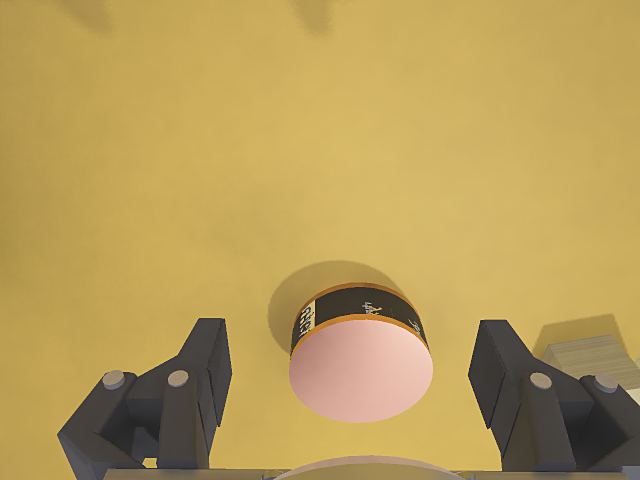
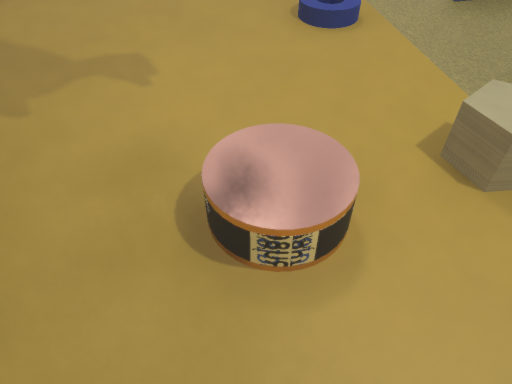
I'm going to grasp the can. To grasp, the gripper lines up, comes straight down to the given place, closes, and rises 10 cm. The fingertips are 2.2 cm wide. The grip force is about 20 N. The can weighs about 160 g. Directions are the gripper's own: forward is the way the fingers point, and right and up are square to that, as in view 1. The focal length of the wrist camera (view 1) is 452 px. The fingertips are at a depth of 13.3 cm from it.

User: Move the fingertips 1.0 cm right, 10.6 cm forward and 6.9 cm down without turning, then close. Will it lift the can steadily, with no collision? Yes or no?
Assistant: No
